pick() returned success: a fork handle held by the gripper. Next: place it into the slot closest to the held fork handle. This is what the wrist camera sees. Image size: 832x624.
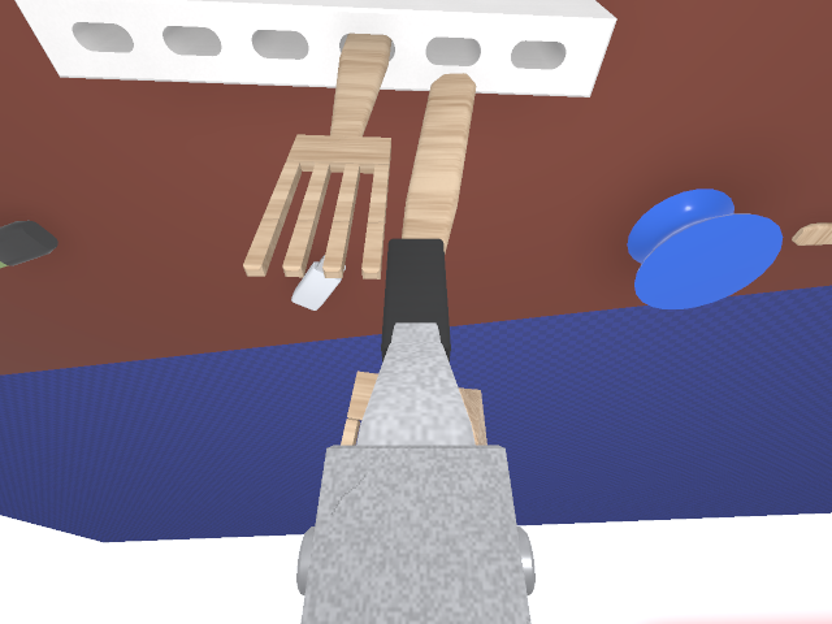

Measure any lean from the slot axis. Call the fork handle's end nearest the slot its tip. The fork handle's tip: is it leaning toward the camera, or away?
toward
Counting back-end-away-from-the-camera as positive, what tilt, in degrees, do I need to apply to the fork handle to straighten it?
-17 degrees
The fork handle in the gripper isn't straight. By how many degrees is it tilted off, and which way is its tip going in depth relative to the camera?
17°, tip toward the camera
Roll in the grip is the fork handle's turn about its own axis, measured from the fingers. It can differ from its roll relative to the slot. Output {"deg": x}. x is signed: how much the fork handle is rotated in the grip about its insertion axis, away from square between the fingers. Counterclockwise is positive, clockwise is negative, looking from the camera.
{"deg": 7}
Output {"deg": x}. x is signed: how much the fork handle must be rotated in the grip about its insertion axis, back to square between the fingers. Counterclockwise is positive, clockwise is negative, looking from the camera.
{"deg": -7}
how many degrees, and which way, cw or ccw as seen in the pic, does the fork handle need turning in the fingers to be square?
7° cw
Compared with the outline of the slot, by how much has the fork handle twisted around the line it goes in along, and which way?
Anticlockwise, 11°.
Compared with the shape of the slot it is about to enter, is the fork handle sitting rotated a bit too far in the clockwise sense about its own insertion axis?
No
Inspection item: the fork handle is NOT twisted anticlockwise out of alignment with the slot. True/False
False
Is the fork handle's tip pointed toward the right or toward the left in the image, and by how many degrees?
Toward the right, 14°
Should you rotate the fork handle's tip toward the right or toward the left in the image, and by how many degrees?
Toward the left, 14°
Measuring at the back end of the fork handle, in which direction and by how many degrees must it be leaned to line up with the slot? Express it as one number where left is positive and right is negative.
-14°
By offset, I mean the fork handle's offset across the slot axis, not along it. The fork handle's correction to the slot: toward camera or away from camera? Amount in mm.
Toward camera, 5.5 mm.
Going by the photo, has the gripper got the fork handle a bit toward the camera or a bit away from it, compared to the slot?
A bit away from the camera, 5.5 mm.
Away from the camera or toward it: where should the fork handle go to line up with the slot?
Toward it
